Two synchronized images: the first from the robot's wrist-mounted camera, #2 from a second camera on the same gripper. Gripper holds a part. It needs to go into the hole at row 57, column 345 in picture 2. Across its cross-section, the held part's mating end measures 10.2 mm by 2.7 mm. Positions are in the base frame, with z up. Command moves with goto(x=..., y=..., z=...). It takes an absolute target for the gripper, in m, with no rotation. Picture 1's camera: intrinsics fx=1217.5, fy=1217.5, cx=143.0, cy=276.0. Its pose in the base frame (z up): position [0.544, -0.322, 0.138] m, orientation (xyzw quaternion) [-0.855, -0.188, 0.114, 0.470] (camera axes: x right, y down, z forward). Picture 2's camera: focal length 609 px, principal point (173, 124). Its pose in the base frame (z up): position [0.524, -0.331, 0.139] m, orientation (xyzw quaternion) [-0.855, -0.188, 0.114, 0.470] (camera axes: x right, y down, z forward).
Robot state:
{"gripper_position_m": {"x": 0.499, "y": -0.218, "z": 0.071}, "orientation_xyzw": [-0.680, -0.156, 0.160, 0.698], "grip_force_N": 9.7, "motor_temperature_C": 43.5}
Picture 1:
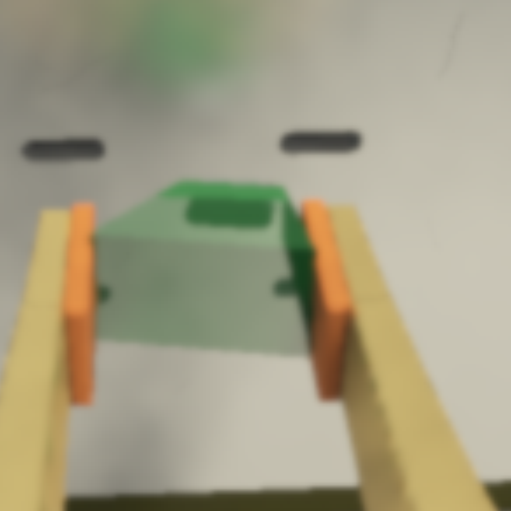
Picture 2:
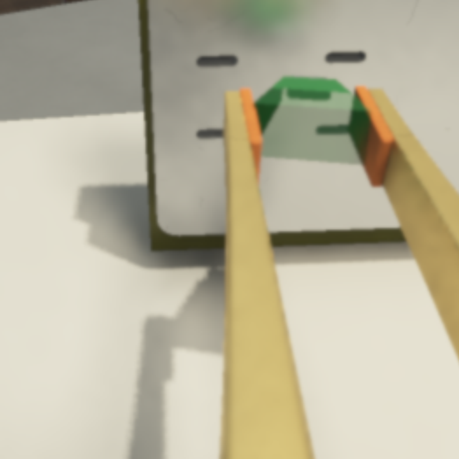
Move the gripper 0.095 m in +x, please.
goto(x=0.594, y=-0.218, z=0.071)
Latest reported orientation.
[-0.680, -0.156, 0.160, 0.698]
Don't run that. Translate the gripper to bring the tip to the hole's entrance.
goto(x=0.505, y=-0.204, z=0.072)
